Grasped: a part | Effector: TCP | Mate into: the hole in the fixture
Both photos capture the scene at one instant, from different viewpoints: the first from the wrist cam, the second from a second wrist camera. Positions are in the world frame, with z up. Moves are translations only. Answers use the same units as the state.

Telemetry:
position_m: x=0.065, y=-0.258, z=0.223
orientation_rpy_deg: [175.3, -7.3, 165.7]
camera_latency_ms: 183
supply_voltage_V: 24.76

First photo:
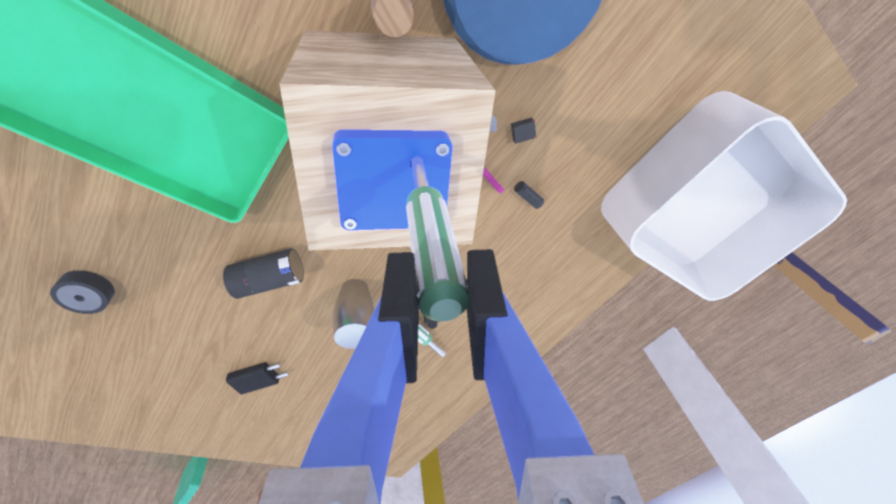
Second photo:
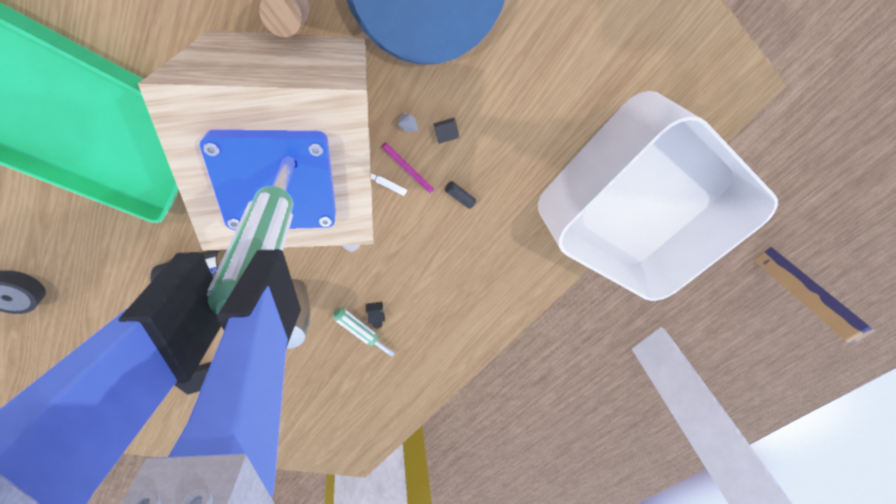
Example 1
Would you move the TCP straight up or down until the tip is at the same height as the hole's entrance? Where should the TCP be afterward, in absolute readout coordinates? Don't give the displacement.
x=0.065, y=-0.258, z=0.219
